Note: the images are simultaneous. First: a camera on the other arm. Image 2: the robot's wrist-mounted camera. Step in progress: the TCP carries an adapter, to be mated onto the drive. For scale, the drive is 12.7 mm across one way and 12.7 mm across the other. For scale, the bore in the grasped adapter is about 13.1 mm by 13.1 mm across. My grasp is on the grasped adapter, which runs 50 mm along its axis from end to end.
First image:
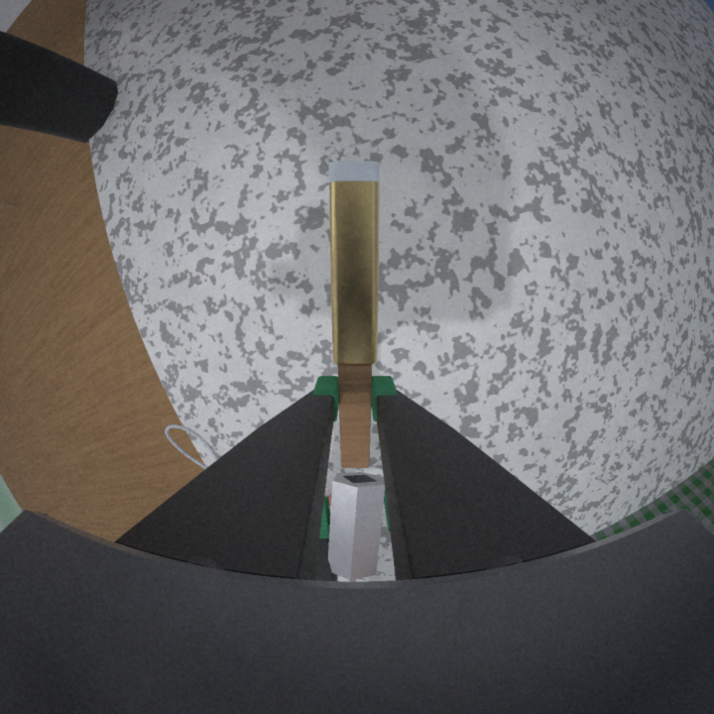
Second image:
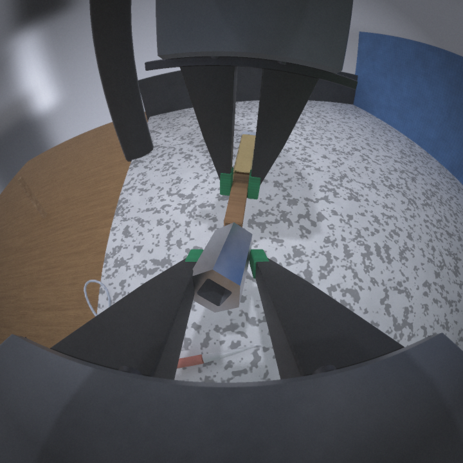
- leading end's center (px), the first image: (359, 478)
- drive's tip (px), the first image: (355, 460)
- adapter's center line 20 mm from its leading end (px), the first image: (356, 516)
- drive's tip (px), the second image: (232, 228)
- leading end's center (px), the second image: (233, 241)
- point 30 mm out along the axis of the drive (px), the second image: (225, 267)
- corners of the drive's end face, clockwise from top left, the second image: (225, 222), (240, 224), (240, 233), (225, 231)
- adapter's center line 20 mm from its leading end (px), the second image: (227, 258)
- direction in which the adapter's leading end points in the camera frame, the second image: [0.20, -0.46, 0.86]
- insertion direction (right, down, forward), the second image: [0.16, -0.83, 0.54]
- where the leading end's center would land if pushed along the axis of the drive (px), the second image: (235, 227)
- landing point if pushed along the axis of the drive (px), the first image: (359, 461)

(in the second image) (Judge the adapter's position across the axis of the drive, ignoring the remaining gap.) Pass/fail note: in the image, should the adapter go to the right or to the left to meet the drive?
To the left

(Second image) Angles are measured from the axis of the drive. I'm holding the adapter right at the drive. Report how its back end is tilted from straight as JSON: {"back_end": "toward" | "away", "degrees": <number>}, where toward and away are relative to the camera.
{"back_end": "toward", "degrees": 28}

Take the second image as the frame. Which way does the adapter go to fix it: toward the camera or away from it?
Away from the camera, 1 mm.

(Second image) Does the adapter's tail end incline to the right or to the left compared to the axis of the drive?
left

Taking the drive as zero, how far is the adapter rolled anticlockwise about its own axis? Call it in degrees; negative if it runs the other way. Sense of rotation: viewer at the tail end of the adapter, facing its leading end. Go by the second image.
-24

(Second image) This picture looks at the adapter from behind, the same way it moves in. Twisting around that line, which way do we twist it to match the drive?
Counterclockwise.

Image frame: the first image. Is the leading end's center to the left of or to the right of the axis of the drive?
right

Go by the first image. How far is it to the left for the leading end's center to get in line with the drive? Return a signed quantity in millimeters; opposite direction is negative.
2
